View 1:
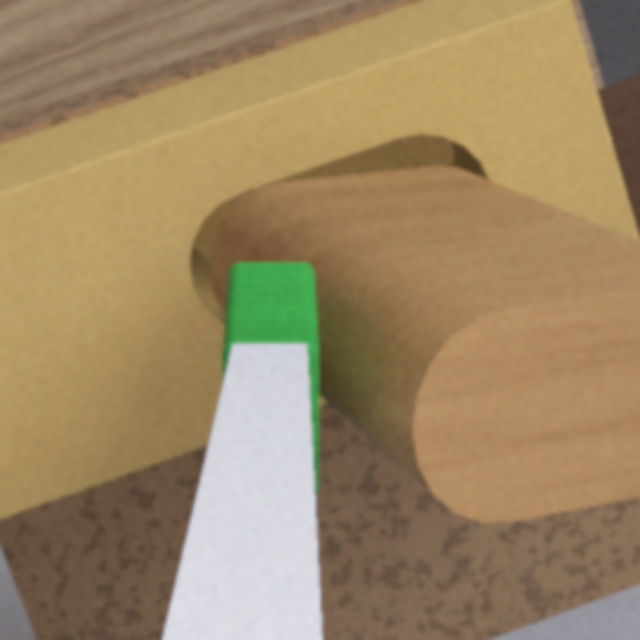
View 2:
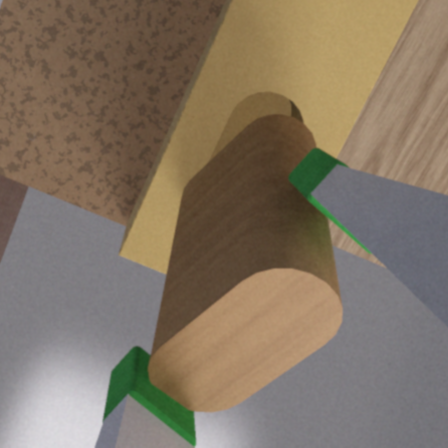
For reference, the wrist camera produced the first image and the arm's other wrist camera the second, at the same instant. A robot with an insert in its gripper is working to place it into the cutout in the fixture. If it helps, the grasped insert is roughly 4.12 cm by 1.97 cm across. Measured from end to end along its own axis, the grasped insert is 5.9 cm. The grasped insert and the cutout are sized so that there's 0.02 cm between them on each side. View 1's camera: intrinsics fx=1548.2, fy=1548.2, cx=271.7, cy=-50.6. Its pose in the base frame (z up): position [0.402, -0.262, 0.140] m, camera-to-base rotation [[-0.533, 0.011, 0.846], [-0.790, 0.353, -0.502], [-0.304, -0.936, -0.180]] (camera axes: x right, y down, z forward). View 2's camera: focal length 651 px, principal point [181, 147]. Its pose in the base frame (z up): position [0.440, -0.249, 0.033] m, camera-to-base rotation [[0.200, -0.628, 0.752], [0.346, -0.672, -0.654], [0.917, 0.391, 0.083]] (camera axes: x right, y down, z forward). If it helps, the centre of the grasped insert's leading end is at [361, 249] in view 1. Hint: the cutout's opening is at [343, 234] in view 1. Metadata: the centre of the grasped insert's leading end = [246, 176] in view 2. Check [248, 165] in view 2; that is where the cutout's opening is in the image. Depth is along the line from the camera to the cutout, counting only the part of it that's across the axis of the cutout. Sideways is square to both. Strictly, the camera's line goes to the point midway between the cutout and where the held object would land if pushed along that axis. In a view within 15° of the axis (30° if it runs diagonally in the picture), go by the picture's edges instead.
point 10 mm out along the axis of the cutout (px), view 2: [251, 176]
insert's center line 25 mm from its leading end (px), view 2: [244, 233]

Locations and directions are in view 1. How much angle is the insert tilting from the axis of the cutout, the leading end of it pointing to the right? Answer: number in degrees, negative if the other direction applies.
-14.7

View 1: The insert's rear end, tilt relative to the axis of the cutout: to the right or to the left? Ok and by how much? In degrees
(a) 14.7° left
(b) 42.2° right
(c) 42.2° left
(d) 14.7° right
d
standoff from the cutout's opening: 6.2 mm
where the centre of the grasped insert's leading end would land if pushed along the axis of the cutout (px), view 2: [244, 169]

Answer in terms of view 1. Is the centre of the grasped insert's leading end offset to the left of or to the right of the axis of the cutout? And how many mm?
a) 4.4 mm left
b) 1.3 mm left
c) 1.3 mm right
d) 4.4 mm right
c

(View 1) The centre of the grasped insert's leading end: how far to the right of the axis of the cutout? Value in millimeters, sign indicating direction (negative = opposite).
1.3

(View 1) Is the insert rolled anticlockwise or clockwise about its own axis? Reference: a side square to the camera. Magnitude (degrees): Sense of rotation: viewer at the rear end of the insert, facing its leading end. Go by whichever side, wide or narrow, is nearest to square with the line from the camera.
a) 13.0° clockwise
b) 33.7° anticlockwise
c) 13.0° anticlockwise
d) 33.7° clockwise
b
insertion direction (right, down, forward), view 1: [-0.11, -0.15, 0.98]
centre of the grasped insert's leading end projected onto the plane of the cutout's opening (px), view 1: [353, 233]
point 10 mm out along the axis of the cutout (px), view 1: [355, 261]
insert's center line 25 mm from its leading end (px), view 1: [449, 301]
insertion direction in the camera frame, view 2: [0.02, -0.25, 0.97]

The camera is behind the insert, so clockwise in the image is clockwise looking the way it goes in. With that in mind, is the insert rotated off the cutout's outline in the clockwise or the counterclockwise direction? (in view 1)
It's rotated off in the clockwise direction.

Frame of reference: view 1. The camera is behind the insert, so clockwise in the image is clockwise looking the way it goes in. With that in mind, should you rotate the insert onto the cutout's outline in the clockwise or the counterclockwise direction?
Rotate it in the counterclockwise direction.

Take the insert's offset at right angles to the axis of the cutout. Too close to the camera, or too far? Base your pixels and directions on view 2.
Too far.
